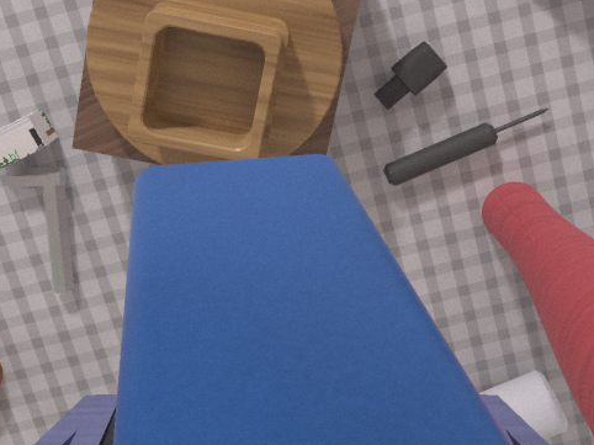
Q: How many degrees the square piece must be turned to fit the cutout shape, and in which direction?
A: 11° clockwise
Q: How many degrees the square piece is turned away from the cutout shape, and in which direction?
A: 11° counterclockwise
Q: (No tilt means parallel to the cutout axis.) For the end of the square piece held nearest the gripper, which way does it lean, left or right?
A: right
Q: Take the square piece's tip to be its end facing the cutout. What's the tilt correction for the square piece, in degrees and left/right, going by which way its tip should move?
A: 11° right
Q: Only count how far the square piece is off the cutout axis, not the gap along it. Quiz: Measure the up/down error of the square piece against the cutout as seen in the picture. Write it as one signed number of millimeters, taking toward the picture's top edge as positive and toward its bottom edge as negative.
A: -7 mm
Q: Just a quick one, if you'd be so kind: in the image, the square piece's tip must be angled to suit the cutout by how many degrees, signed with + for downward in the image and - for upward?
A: +7°
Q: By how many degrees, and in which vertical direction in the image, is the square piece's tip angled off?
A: 7° up
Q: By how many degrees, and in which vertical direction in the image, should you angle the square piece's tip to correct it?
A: 7° down
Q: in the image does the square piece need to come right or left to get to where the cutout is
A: left
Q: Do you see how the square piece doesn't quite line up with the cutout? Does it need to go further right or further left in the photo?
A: It needs to go further left.
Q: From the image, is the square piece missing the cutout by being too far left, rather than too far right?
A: No
